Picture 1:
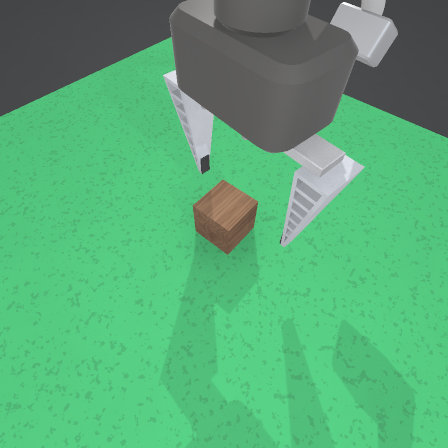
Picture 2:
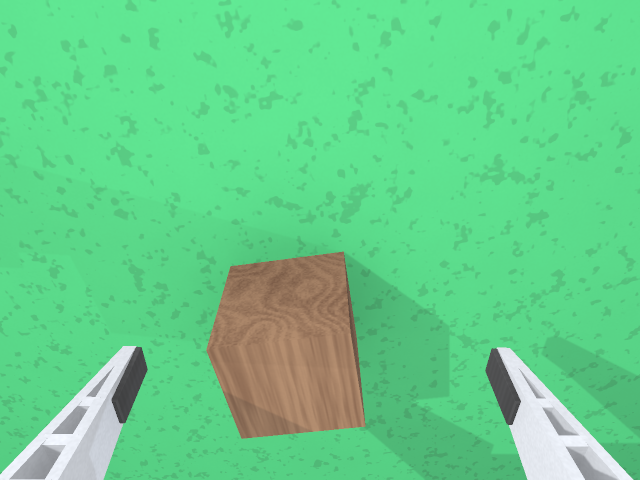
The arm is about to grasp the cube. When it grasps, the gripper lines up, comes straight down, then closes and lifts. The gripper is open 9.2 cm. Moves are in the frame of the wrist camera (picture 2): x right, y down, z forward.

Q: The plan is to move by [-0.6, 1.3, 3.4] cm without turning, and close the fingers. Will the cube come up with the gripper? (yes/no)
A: yes

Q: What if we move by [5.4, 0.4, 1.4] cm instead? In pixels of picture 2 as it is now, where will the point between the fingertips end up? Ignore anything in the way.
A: [499, 358]

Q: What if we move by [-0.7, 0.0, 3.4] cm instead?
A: [298, 332]

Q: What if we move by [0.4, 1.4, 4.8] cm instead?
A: [327, 362]

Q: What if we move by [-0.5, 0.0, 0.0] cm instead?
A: [298, 358]
